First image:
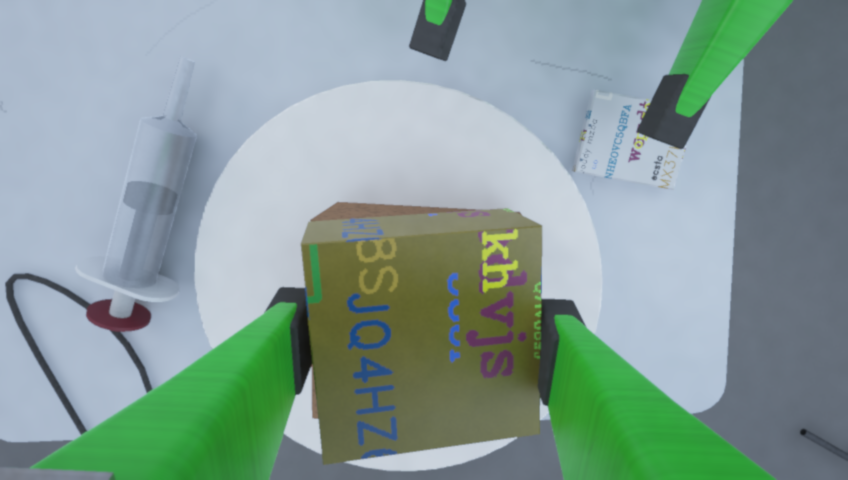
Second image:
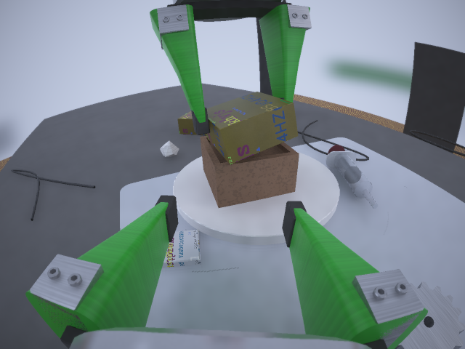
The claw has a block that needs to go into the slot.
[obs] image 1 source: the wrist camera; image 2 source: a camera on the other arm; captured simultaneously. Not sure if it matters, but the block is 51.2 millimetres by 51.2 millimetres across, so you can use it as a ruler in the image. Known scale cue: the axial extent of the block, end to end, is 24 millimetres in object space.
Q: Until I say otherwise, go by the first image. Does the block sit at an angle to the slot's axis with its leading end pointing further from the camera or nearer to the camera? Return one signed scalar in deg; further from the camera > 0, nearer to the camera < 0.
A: 3
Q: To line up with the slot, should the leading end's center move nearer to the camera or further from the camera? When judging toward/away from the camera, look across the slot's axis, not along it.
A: further
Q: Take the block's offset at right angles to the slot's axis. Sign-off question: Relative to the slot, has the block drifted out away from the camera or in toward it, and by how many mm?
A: In toward the camera, 10.0 mm
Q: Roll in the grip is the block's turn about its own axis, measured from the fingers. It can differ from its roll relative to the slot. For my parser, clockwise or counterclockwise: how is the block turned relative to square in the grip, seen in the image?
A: counterclockwise
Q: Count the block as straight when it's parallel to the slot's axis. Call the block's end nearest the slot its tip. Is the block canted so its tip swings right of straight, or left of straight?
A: Left
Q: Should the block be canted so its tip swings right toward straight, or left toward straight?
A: Right
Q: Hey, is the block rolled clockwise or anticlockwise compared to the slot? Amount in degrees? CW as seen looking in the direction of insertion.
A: 5° anticlockwise
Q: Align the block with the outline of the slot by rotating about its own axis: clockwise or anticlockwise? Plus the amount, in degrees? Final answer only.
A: 5° clockwise
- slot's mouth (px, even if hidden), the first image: x=416, y=330
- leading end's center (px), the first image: x=415, y=308
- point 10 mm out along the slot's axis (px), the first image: x=414, y=345
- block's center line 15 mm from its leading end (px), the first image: x=424, y=331
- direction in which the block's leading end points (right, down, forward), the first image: [-0.17, -0.22, 0.96]
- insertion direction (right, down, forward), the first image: [0.05, -0.23, 0.97]
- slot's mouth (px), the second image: x=245, y=143
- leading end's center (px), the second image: x=249, y=137
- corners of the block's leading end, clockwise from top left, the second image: x=207, y=139, x=263, y=118, x=298, y=136, x=230, y=164
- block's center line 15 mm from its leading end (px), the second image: x=245, y=118
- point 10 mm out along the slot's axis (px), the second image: x=244, y=131
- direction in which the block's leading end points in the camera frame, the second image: [0.24, 0.81, 0.54]
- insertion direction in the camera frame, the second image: [0.04, 0.87, 0.49]
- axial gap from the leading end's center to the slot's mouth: 8.9 mm
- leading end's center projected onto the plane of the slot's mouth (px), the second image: x=249, y=148
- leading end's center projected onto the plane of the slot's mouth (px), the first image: x=417, y=297
